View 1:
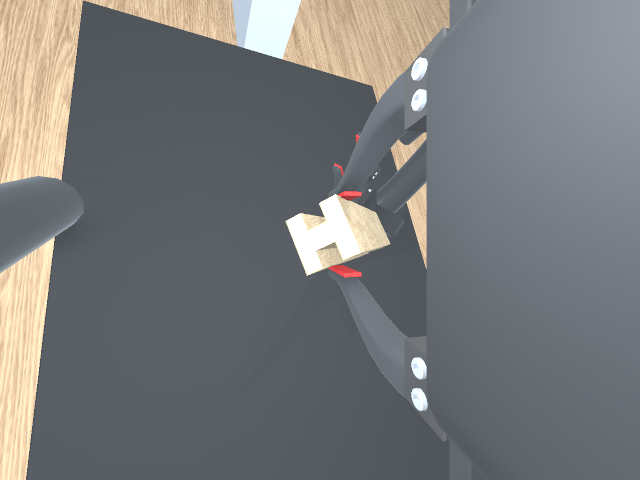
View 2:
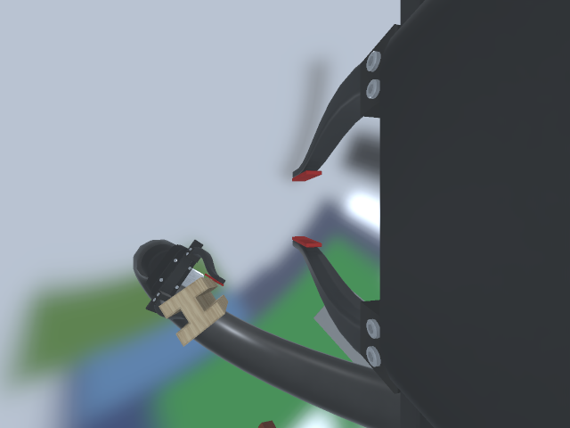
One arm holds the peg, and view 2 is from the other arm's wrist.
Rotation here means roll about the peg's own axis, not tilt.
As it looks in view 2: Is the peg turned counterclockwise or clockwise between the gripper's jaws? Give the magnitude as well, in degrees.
Clockwise, 24.1 degrees
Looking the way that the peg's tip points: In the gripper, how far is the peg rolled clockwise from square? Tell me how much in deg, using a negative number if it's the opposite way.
-24.1
